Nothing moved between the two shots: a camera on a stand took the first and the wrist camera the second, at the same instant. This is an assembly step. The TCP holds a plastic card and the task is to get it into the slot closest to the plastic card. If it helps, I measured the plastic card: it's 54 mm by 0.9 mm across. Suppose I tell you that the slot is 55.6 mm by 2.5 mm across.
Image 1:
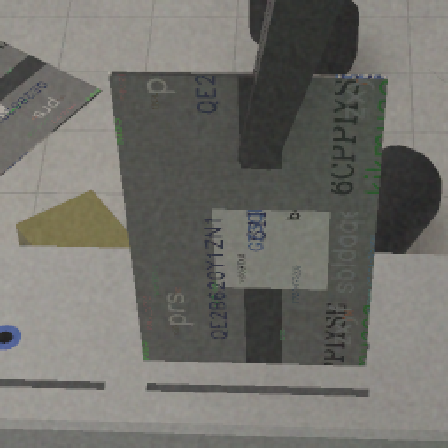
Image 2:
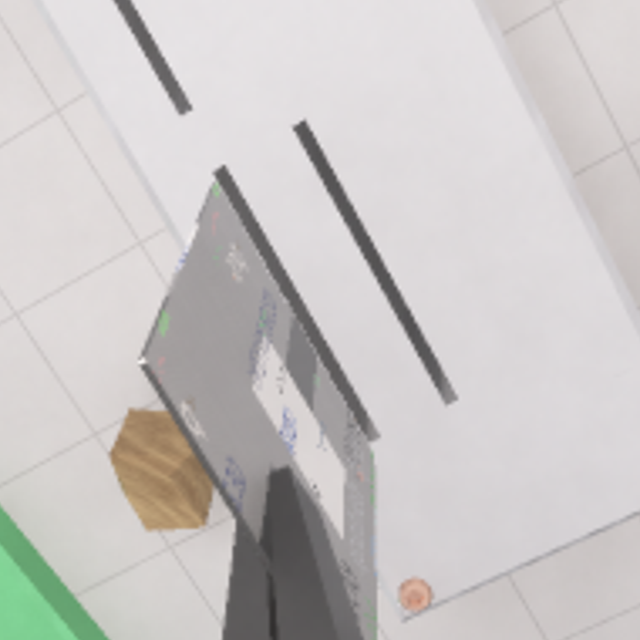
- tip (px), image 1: (254, 362)
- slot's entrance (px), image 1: (257, 389)
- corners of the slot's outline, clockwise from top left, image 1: (147, 382), (369, 388), (369, 396), (146, 390)
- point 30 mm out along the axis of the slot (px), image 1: (255, 307)
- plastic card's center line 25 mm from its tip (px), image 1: (252, 291)
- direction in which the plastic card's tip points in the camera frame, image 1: [0.03, 0.55, 0.83]
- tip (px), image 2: (295, 323)
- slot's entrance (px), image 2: (299, 308)
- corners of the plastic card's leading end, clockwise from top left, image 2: (216, 191), (221, 188), (370, 448), (366, 450)
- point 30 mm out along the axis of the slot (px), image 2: (293, 366)
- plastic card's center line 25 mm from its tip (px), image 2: (288, 375)
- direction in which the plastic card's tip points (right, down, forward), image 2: [0.08, -0.39, 0.92]
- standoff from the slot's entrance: 10 mm
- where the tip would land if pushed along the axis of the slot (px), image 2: (297, 305)
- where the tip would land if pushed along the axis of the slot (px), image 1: (254, 389)

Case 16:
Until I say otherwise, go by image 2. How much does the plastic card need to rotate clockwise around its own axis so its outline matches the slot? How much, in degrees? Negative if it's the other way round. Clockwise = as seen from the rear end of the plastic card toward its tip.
0

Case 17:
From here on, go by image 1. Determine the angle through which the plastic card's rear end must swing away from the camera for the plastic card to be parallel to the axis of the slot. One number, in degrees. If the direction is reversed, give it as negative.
1
